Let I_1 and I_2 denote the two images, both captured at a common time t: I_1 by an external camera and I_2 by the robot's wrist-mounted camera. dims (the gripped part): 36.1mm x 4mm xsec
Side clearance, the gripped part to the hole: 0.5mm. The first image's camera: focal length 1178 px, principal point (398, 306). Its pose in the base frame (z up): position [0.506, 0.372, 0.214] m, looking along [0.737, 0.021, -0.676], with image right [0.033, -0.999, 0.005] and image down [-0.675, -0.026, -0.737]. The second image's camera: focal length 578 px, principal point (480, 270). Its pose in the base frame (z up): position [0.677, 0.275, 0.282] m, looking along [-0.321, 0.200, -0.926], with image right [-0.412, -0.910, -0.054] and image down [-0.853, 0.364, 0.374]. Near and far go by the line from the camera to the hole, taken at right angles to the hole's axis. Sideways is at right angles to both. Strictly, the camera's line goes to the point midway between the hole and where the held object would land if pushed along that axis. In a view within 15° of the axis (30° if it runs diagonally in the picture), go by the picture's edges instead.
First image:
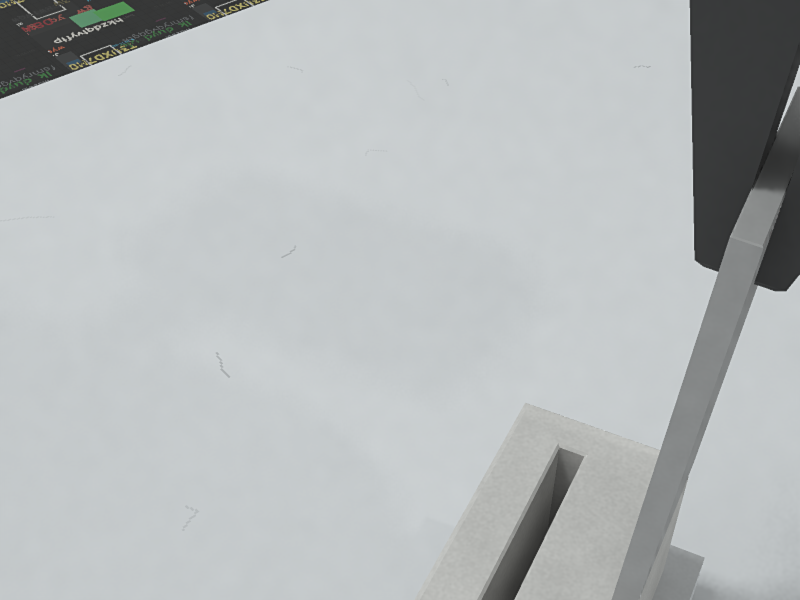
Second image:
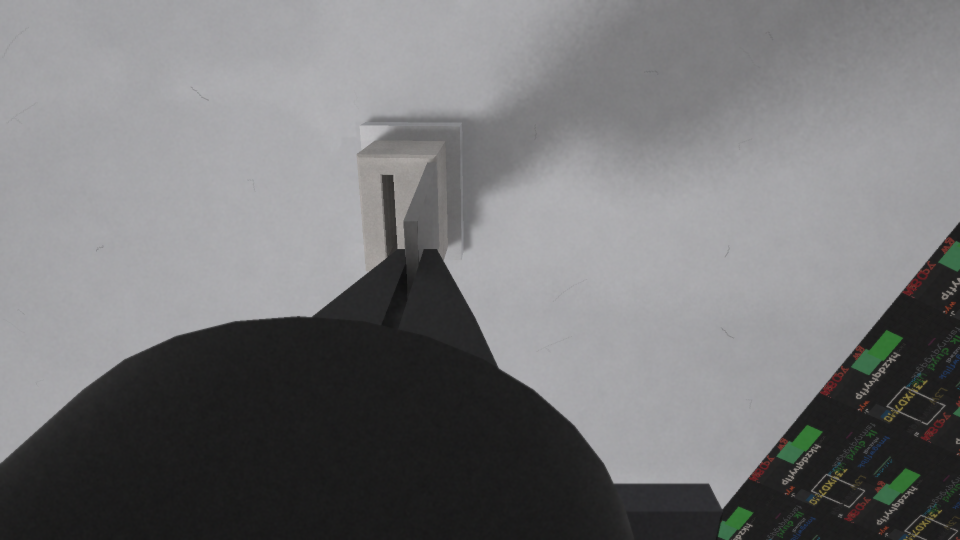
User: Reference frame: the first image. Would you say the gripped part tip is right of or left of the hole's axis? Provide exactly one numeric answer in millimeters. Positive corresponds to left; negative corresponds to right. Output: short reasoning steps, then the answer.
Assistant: Leading end at (653, 531), hole at (535, 522)
Gap along the axis ≈ 1.4 mm
Pushed straight in, it lands at (652, 536)
Its miss has a component of 117.0 px right
Scale that way ≈ 5.86 px/mm
Offset = 117.0 / 5.86 = 20.0 mm
=> -20.0

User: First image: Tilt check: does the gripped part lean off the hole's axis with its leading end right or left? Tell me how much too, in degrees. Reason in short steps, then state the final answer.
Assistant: Leading end at (653, 531)
50 mm back along its center line: (724, 326)
If it were straight, that would be at (706, 319)
The difference has a component of 18.9 px right
At about 7.21 px/mm, that's 18.9 / 7.21 = 2.6 mm
Its back end leans asin(2.6 / 50) = 3° that way, so its leading end points left
=> Left, 3 deg

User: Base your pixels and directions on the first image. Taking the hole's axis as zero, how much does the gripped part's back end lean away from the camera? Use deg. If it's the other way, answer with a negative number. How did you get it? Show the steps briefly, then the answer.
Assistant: If it were straight, the gripped part would be seen about 38° from end-on
It's seen about 38° from end-on
Its back end leans 38 - 38 = 0°
=> 0

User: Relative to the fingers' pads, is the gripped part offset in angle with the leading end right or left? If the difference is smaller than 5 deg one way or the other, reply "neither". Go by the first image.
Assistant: neither

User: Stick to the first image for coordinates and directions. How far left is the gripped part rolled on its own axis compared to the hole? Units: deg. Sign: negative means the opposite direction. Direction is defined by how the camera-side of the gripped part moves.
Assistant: 0

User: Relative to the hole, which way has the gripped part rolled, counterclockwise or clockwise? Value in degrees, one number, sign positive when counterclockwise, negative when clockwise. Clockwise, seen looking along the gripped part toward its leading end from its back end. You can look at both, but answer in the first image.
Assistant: 0

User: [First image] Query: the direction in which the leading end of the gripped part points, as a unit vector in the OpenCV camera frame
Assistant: [-0.05, 0.72, 0.69]

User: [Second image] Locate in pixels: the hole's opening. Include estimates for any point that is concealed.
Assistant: (389, 217)

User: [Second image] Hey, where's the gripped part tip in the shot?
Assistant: (433, 205)

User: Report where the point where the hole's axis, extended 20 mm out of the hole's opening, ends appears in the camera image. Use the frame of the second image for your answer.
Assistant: (379, 232)

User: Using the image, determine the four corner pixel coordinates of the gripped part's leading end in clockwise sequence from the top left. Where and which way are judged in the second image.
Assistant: (427, 162), (437, 162), (439, 245), (430, 245)

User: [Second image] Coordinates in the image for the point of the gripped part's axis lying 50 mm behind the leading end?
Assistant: (422, 245)

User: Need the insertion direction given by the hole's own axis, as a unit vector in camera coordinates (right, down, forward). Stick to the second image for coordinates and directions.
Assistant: [0.05, -0.37, 0.93]

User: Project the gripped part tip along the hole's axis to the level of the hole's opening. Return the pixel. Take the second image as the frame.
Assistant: (433, 204)

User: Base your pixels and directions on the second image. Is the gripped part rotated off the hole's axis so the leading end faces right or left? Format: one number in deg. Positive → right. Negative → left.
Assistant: -3
